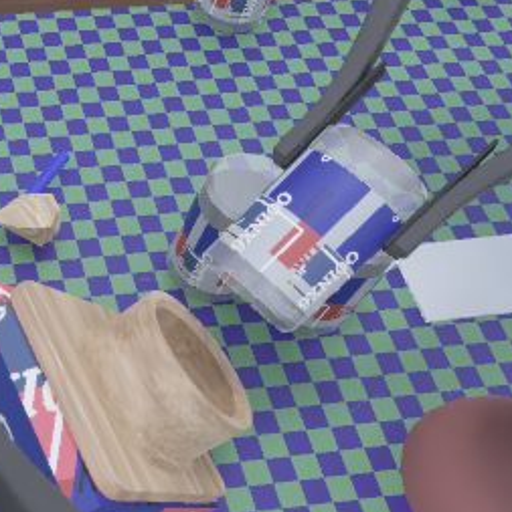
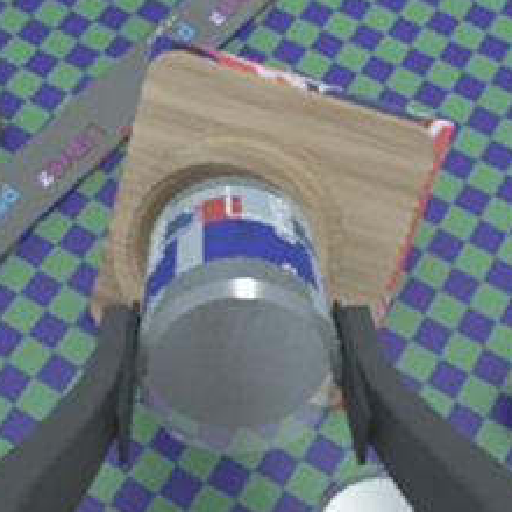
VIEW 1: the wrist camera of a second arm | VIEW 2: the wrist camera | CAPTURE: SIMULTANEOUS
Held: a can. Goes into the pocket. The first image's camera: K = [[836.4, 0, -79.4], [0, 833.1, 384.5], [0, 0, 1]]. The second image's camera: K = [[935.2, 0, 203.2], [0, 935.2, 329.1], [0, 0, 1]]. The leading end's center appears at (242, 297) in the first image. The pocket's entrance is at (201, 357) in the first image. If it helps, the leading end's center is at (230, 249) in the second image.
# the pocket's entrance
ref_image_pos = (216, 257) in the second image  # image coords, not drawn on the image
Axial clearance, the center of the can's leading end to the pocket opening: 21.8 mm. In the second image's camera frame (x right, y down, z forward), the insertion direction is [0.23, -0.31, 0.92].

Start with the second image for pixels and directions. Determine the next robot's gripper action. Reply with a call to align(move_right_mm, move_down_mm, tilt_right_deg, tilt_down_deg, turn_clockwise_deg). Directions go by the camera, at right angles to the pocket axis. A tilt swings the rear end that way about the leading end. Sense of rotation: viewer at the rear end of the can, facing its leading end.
align(-7.9, 7.4, -13, -11, 0)
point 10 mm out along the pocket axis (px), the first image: (229, 340)
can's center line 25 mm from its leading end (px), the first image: (309, 231)
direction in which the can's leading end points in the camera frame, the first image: [-0.64, 0.71, 0.30]
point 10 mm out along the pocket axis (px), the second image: (206, 268)
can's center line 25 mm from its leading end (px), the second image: (234, 305)
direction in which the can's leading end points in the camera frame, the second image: [0.00, -0.49, 0.87]
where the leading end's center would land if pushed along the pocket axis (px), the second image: (249, 228)
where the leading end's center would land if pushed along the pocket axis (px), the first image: (179, 338)
